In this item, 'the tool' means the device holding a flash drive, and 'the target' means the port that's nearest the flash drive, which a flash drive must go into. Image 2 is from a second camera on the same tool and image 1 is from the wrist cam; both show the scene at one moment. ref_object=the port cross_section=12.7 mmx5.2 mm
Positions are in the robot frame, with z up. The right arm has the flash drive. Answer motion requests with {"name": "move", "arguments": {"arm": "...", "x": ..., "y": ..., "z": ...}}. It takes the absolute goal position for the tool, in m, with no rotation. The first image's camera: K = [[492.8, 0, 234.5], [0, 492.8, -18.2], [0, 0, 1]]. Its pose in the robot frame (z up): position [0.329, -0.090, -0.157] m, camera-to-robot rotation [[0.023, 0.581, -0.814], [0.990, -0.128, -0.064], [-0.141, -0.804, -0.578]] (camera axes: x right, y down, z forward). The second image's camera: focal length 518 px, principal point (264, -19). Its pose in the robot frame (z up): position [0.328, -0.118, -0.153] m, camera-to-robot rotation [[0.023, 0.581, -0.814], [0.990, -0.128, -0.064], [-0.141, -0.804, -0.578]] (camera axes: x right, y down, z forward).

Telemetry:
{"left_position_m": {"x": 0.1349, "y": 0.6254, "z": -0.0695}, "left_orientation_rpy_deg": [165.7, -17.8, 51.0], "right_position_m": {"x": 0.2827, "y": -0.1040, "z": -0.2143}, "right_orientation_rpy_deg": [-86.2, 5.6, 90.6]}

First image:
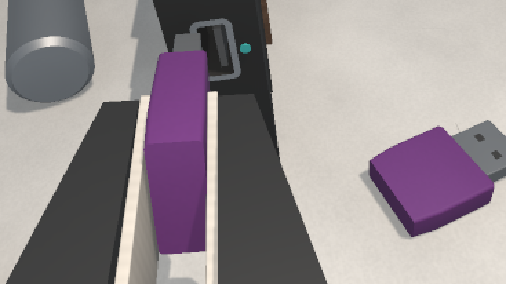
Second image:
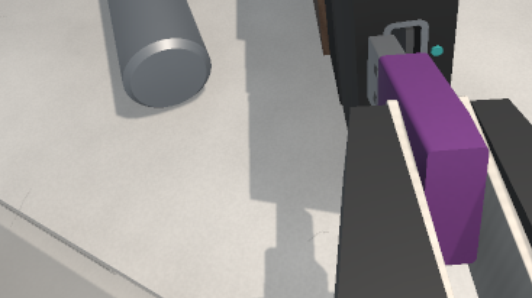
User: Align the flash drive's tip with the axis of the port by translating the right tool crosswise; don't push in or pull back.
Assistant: {"name": "move", "arguments": {"arm": "right", "x": 0.2826, "y": -0.0992, "z": -0.2139}}
